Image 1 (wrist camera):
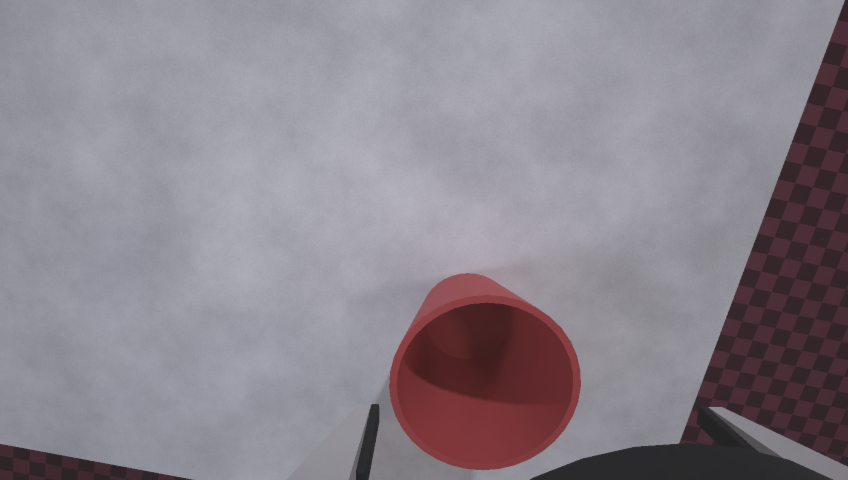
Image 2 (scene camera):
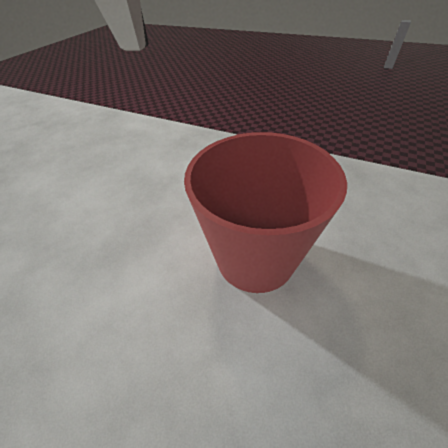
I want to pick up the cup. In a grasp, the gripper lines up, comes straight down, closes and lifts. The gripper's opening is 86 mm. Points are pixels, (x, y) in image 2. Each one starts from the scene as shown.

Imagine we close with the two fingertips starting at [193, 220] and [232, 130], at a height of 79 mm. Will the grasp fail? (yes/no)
yes

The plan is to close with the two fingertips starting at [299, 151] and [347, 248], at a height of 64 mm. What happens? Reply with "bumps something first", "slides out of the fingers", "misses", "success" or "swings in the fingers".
slides out of the fingers
